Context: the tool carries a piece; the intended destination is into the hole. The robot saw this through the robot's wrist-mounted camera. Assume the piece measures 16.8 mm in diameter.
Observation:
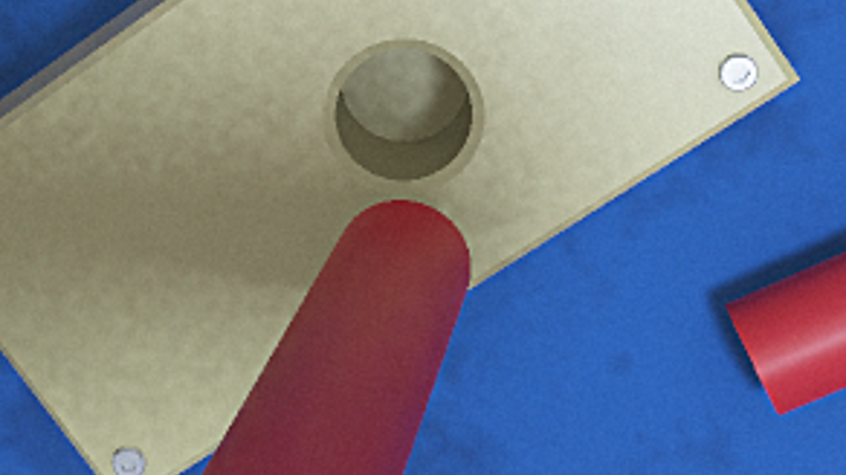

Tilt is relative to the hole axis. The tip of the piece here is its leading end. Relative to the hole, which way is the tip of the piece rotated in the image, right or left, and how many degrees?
Right, 7.3 degrees
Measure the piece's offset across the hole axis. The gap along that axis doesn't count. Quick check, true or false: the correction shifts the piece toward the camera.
True
